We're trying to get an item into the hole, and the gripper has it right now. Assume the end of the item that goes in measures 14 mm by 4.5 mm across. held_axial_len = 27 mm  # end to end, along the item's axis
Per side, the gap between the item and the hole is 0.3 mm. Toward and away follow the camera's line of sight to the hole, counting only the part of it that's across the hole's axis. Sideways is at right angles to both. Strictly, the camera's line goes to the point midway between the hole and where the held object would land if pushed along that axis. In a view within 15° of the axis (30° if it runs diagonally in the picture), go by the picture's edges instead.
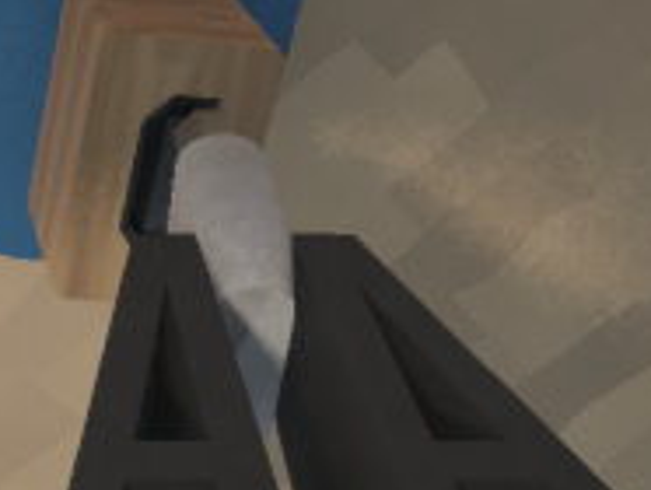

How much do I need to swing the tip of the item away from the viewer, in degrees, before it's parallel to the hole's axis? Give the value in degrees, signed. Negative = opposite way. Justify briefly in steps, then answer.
If it were straight, the item would be seen about 27° from end-on
It's seen about 34° from end-on
Its back end leans 34 - 27 = 7° away from the viewer, so its tip points toward the viewer
Answer: 7

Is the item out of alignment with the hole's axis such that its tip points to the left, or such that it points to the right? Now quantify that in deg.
Right, 7°

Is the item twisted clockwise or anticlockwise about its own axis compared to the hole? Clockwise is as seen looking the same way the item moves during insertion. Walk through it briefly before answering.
Across its tip, its midline runs from [166, 177] to [216, 177]
Matched to the hole, that would run from [166, 174] to [216, 180]
So it's rolled about 8° anticlockwise
Answer: Anticlockwise
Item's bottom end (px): [191, 177]
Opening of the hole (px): [165, 179]
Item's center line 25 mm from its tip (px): [240, 355]
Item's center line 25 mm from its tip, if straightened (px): [267, 313]
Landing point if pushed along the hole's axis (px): [188, 171]
